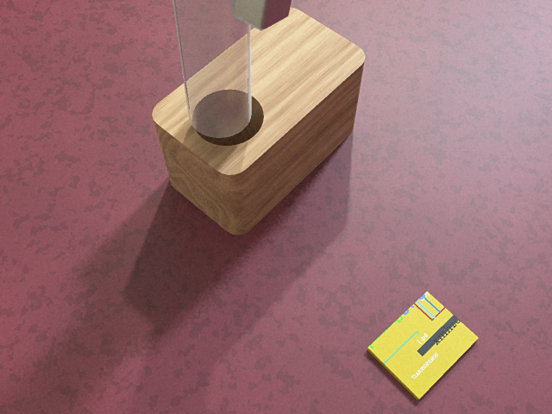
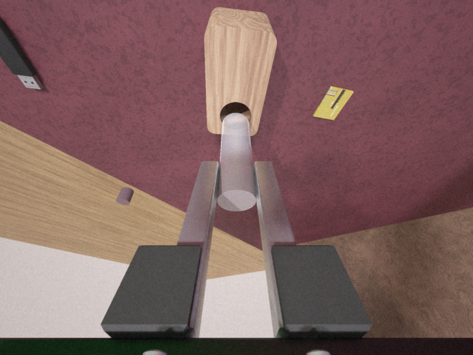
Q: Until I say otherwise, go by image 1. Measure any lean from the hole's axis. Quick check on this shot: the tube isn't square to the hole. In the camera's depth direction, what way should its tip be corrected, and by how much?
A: Away from the camera, 2°
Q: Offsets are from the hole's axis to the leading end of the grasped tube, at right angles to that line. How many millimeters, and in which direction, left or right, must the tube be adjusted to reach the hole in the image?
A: 2.7 mm, right
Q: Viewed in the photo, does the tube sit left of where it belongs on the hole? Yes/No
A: Yes
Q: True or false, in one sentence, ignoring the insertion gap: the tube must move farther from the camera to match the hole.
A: True, it must move farther from the camera.
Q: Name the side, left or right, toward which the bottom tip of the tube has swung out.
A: left
